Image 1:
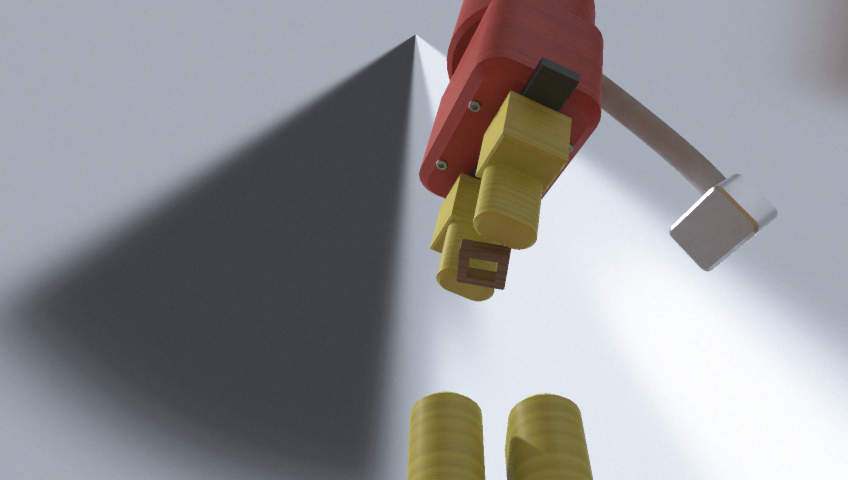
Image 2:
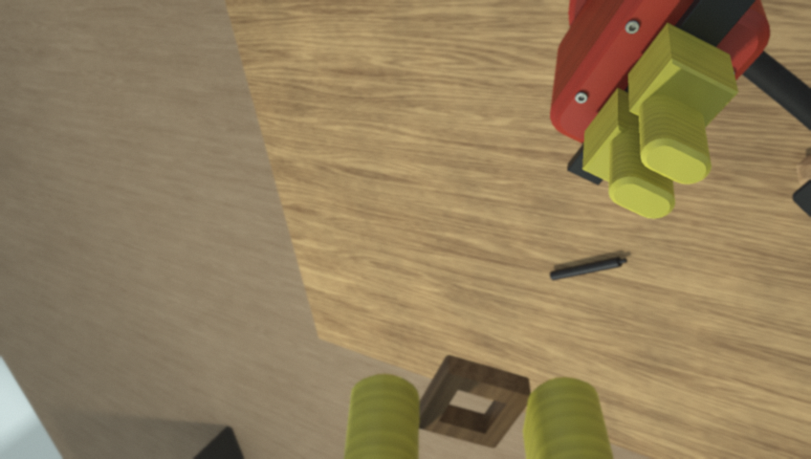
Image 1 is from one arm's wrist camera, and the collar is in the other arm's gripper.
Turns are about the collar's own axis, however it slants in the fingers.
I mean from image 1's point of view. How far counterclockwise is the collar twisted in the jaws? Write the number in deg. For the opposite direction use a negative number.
+19.9
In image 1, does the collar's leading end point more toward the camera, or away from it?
Toward
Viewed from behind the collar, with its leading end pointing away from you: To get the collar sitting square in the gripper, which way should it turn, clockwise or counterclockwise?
Counterclockwise
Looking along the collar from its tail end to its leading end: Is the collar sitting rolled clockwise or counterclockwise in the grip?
Clockwise
